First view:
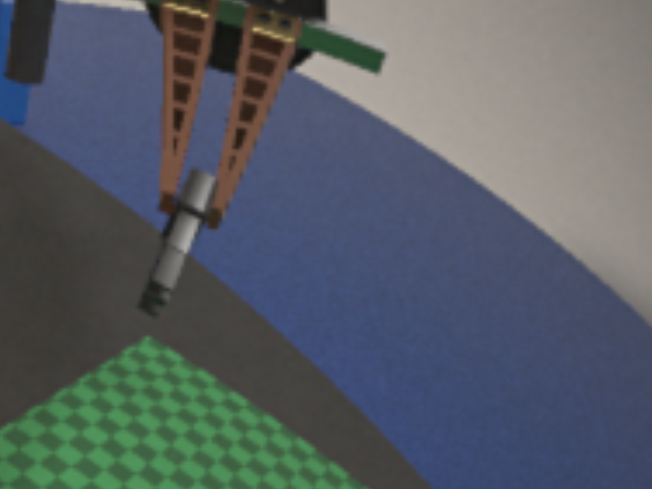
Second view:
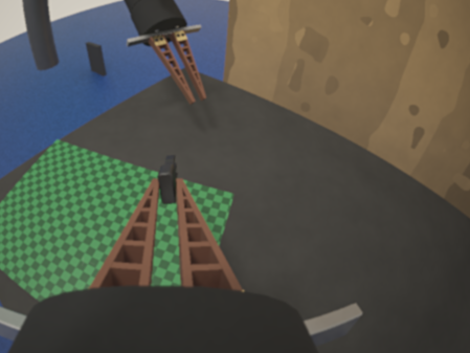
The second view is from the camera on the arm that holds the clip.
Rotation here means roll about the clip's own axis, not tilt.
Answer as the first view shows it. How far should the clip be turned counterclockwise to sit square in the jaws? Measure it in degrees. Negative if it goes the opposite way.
9

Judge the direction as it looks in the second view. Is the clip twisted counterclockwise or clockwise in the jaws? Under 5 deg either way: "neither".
counterclockwise

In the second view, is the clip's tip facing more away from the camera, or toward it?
away

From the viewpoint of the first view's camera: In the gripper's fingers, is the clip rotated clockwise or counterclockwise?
clockwise
